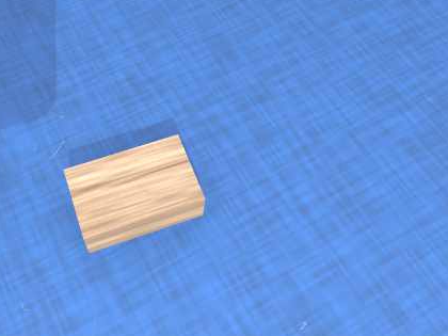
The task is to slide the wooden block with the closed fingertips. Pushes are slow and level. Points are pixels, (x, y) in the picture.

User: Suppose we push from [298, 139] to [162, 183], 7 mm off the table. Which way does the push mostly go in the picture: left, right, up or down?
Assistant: left

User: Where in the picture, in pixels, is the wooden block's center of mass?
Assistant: [134, 192]

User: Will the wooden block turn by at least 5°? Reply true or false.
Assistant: false
